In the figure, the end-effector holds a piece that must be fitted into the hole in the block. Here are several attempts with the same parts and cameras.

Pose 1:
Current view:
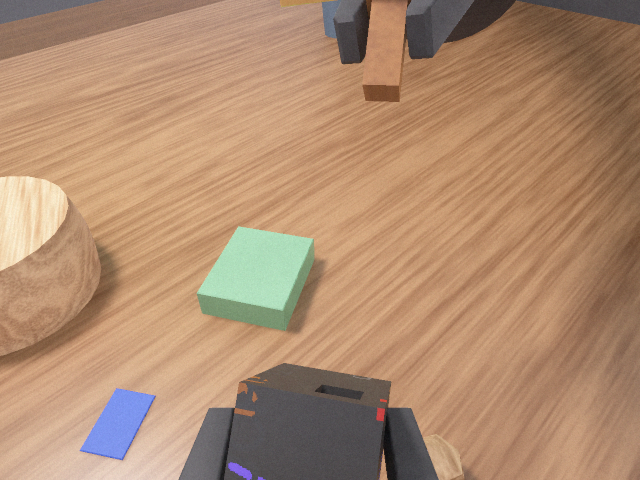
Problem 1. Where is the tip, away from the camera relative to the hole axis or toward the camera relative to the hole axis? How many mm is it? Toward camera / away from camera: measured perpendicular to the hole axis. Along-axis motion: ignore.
away, 11.7 mm
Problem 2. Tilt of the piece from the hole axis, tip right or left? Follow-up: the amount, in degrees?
right, 1°
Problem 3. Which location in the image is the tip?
(381, 93)
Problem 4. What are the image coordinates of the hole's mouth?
(340, 391)
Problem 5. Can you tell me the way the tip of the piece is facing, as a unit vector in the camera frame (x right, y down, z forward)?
[-0.12, 0.98, -0.15]
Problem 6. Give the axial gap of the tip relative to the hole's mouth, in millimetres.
60.5 mm

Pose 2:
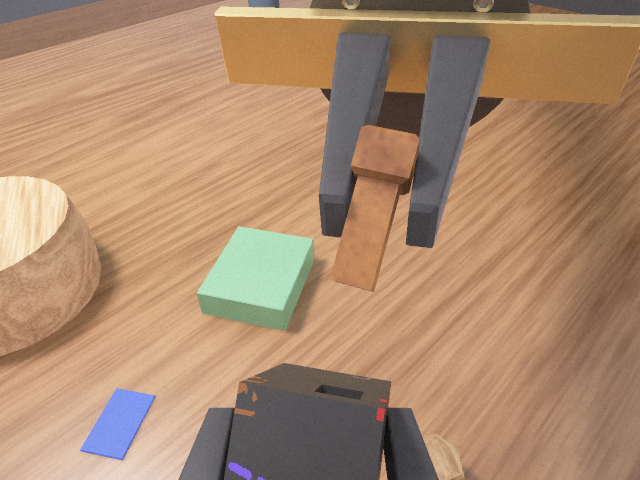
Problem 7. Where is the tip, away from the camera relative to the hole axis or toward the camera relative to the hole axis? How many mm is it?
away, 1.4 mm
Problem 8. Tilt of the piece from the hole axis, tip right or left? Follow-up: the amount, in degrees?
left, 8°
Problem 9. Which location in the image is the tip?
(352, 286)
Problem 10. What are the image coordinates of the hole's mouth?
(340, 391)
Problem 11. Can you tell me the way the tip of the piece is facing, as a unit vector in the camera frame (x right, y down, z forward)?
[-0.27, 0.96, -0.09]
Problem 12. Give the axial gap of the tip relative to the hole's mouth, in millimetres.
18.7 mm

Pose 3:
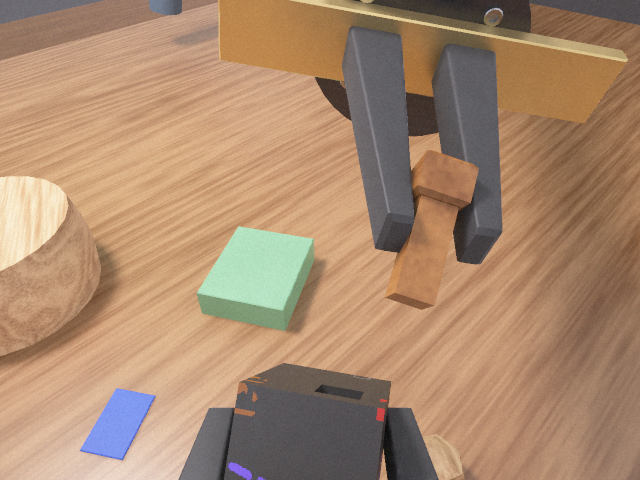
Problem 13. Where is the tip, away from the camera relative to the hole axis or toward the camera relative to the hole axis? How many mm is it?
away, 4.7 mm
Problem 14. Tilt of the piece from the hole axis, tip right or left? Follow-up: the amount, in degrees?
left, 8°
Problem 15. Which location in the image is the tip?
(408, 301)
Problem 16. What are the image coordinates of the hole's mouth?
(340, 391)
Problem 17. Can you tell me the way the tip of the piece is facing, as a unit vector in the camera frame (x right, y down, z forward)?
[-0.30, 0.92, -0.26]
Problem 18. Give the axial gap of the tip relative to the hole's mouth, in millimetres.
17.4 mm

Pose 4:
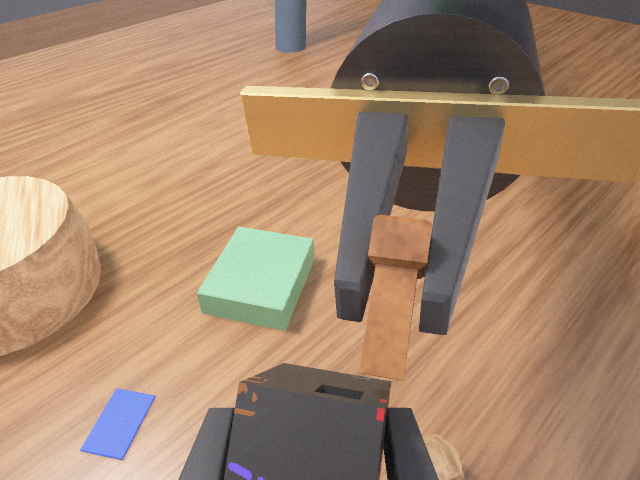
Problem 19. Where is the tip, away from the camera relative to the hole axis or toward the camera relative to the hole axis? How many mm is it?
away, 1.7 mm
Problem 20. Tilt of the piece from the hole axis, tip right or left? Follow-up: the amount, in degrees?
left, 1°
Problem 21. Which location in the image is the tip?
(382, 376)
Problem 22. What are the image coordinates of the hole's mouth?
(340, 391)
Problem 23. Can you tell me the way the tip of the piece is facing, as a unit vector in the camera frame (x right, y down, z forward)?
[-0.18, 0.95, -0.26]
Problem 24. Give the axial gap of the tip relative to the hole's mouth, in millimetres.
3.4 mm

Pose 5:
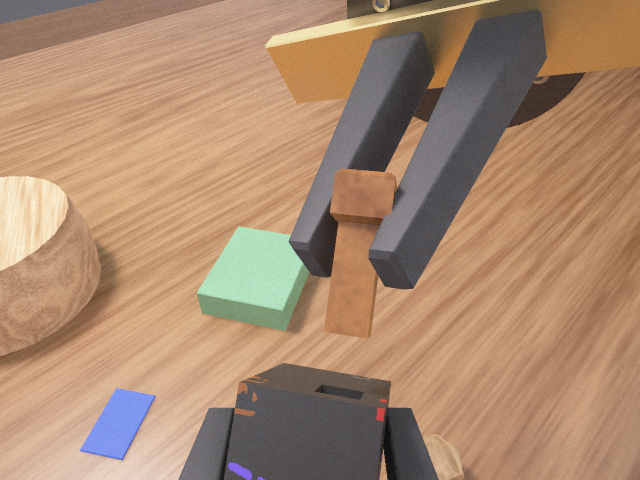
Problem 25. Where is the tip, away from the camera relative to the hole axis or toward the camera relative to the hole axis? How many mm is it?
0.0 mm
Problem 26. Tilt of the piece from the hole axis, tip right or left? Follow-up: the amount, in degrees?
0°
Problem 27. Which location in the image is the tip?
(348, 334)
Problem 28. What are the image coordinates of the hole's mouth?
(340, 391)
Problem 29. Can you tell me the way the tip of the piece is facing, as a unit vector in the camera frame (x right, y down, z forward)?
[-0.14, 0.98, -0.11]
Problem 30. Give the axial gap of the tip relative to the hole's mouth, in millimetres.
10.1 mm

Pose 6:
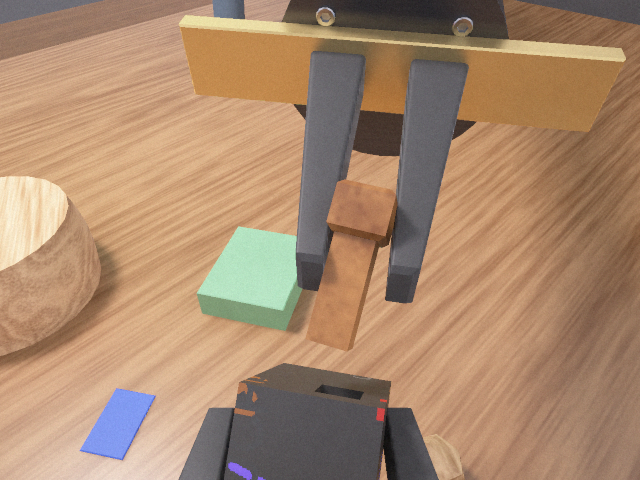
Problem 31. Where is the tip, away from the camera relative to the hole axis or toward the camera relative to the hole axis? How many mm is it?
away, 0.4 mm
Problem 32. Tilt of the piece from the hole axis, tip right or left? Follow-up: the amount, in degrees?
left, 7°
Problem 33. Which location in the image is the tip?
(329, 343)
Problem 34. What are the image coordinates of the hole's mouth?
(340, 391)
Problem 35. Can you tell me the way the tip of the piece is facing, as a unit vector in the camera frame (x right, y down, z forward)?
[-0.26, 0.96, -0.09]
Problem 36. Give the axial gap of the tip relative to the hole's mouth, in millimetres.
7.9 mm

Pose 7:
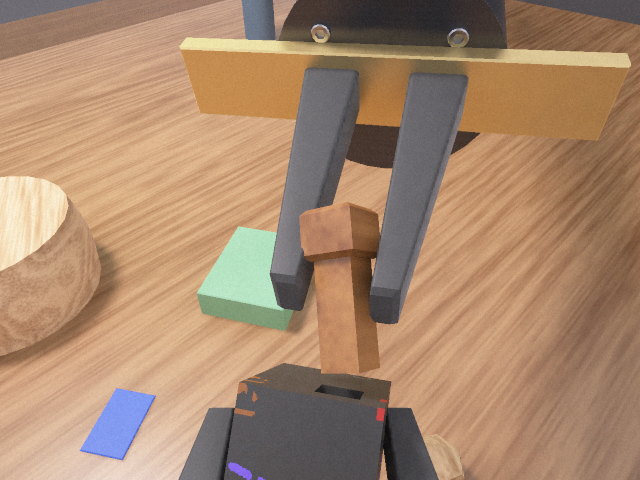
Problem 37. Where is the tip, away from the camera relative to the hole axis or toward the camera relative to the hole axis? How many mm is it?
toward, 0.5 mm
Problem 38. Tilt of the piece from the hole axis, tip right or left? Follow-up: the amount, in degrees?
right, 12°
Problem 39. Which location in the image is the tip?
(351, 370)
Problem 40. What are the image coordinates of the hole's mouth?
(340, 391)
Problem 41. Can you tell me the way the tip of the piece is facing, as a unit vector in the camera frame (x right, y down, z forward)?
[0.07, 0.99, -0.15]
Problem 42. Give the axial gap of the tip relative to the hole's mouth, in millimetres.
4.0 mm

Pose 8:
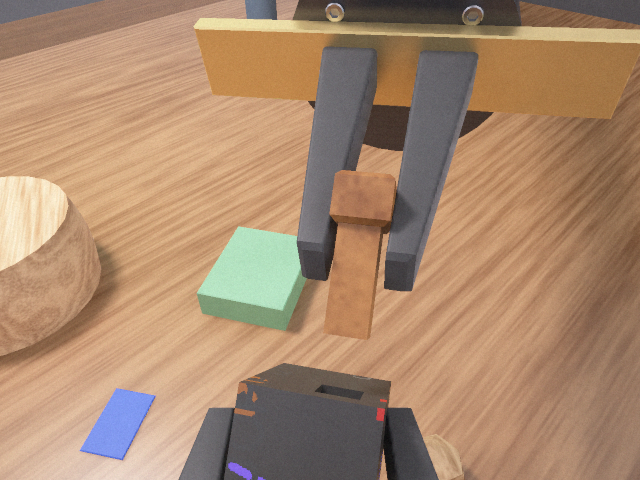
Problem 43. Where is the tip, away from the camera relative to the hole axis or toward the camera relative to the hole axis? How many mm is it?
0.0 mm
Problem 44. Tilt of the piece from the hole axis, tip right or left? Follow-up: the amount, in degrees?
0°
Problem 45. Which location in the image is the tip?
(347, 335)
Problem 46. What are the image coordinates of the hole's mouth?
(340, 391)
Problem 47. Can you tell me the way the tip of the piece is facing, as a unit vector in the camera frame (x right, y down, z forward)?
[-0.14, 0.98, -0.11]
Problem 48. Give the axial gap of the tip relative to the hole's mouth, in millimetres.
9.8 mm
